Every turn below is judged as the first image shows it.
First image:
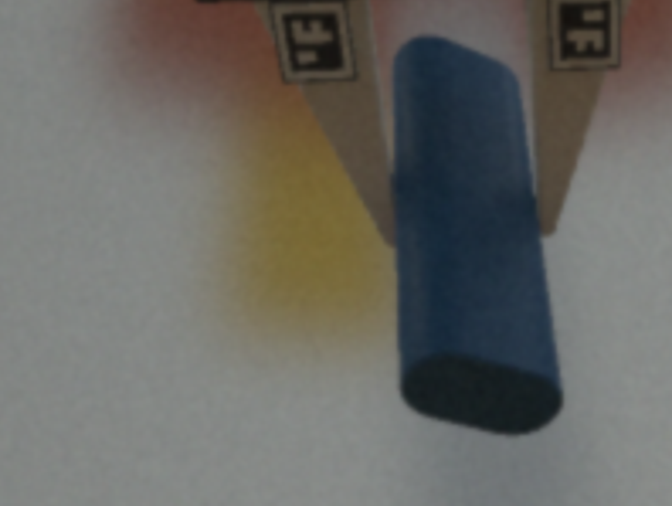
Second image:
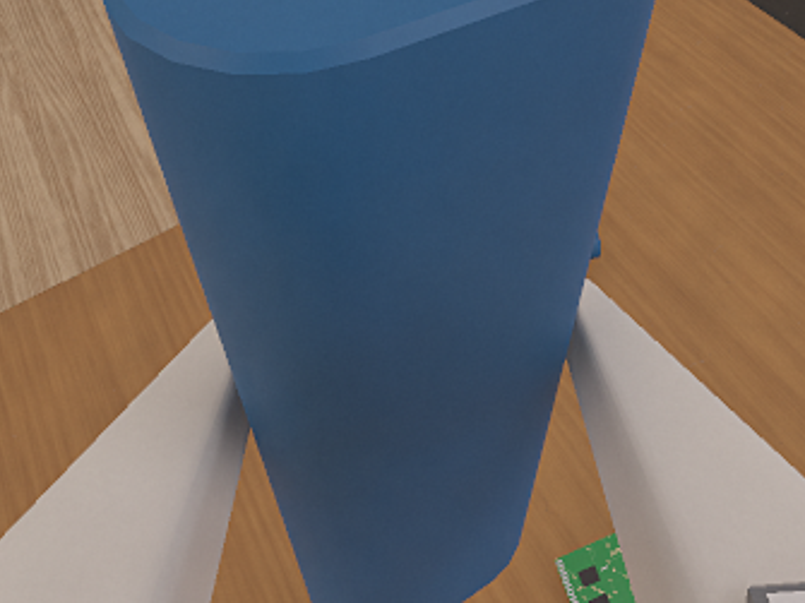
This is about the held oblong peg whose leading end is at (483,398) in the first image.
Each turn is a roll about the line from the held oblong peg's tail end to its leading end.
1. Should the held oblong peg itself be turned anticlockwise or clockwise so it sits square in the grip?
Anticlockwise
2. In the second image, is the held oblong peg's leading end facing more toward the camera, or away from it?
Away
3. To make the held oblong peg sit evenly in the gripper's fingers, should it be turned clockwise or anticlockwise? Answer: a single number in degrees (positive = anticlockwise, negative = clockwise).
26
